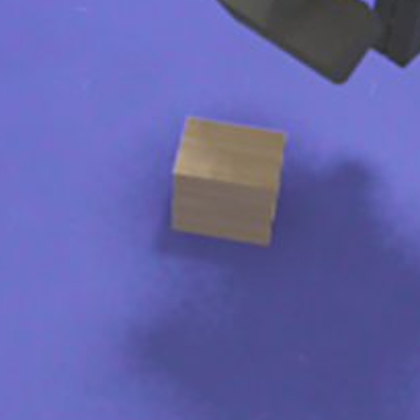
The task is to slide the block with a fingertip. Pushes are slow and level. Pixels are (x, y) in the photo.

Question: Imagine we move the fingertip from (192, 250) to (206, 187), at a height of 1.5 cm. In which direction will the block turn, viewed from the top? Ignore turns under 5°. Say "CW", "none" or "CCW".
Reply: CW
